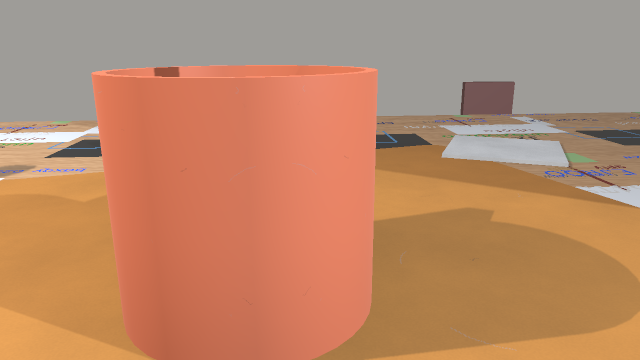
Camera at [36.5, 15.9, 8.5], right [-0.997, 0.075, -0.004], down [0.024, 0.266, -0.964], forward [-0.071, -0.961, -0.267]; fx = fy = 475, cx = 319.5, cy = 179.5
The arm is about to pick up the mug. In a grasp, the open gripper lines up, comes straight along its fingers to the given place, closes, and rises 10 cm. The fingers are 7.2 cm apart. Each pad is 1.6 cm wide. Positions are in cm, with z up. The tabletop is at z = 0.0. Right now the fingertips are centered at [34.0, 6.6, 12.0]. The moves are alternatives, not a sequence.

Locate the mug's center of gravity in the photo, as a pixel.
[257, 204]

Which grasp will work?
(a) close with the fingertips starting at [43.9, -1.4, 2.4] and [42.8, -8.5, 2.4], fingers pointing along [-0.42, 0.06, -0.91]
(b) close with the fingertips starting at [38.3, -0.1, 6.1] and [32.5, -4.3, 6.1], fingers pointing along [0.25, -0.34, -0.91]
(b)

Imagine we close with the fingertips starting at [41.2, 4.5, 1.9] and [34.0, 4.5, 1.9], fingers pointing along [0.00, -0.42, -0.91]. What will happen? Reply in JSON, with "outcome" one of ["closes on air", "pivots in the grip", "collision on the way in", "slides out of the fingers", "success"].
{"outcome": "slides out of the fingers"}

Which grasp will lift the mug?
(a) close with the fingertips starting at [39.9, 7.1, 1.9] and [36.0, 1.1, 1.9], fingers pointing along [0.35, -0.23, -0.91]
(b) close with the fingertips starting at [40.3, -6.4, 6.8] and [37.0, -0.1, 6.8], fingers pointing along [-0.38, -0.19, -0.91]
(b)

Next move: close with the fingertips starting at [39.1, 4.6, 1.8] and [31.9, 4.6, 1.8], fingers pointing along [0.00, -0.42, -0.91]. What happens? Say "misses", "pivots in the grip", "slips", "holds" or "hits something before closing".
hits something before closing

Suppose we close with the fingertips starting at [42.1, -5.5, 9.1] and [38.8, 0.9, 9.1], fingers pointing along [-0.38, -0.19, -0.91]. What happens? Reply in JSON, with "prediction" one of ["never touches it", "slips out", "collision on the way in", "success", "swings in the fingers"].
{"prediction": "never touches it"}

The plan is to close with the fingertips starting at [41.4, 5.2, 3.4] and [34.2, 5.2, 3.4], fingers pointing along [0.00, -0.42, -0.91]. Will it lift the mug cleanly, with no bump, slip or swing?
No
